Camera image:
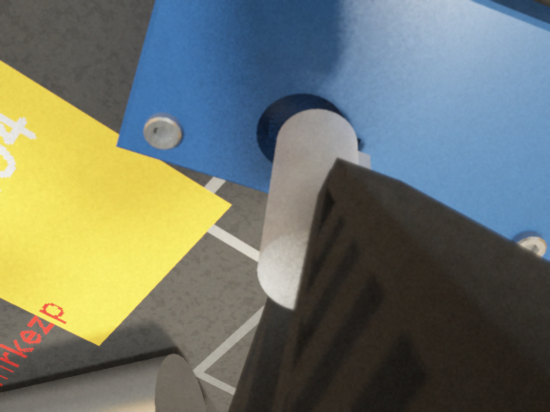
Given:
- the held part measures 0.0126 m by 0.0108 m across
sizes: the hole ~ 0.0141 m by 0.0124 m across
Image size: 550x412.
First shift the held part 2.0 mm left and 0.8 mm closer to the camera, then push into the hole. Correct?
No. Tilt the held part's back end 3° right and 2° farther from the camera, pivoting on its tip. Then make that move, and slide it straight in.
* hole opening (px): [301, 134]
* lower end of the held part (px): [316, 145]
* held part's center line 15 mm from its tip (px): [313, 208]
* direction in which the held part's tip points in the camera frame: [0.07, -0.56, 0.82]
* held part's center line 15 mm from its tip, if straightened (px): [321, 212]
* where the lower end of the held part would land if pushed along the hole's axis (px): [316, 138]
